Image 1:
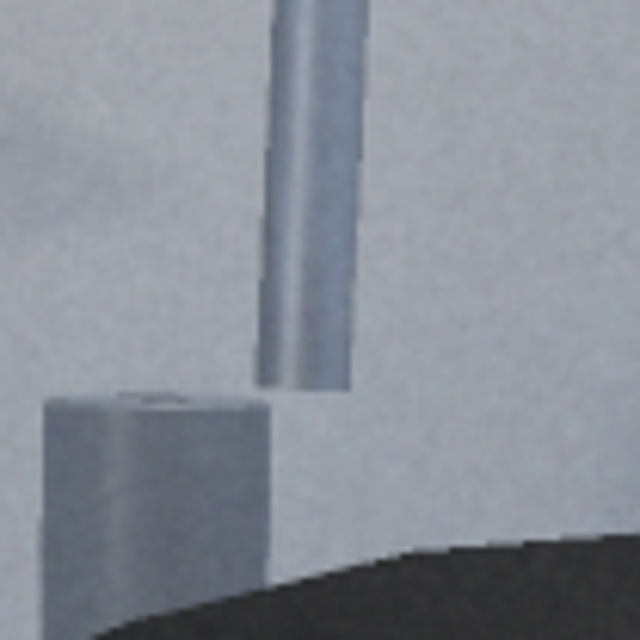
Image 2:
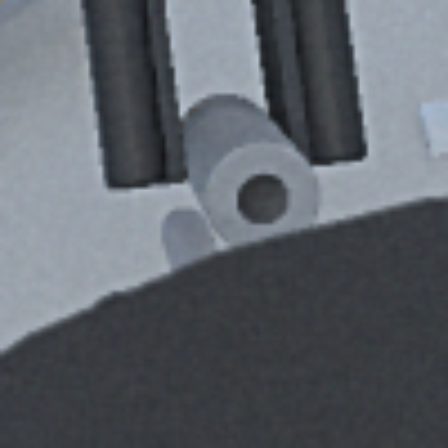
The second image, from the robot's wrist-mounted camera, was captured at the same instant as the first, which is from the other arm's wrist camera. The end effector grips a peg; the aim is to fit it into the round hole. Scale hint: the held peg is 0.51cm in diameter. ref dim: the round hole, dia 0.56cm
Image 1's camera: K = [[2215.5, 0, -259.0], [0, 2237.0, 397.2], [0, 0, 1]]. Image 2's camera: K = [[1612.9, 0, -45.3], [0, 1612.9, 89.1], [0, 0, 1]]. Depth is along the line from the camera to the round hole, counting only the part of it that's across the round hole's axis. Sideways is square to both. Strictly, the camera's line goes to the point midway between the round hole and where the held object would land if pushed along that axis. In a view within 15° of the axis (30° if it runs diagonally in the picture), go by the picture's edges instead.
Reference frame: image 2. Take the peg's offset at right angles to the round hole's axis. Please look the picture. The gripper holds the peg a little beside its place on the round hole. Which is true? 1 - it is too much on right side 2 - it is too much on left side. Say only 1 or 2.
2
